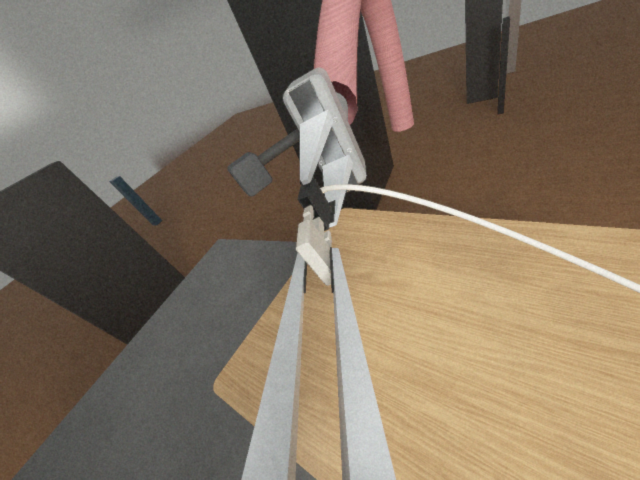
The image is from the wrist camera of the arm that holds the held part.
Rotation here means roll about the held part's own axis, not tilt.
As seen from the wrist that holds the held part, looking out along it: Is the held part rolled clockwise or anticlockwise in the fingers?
anticlockwise

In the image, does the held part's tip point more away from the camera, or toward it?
away

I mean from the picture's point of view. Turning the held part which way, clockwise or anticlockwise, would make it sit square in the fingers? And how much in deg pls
31.1 degrees clockwise

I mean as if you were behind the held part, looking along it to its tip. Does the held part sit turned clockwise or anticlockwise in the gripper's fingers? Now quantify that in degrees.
31.1 degrees anticlockwise
